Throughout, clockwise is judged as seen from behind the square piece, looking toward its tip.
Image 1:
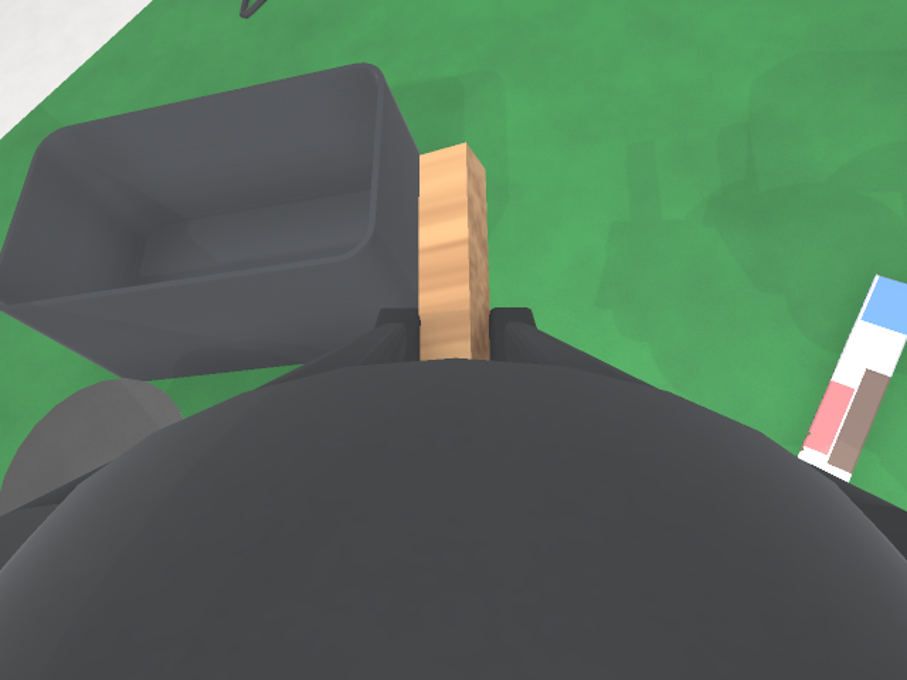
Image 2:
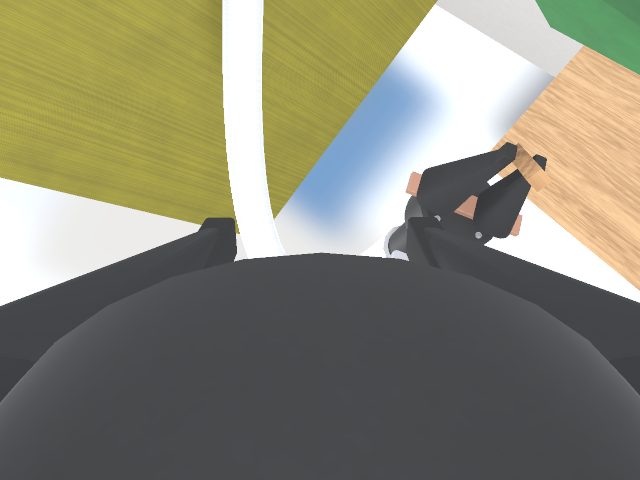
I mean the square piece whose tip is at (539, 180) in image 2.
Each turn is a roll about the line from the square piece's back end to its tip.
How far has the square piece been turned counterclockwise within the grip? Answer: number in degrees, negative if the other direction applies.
24

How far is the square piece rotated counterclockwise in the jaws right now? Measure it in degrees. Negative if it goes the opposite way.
24
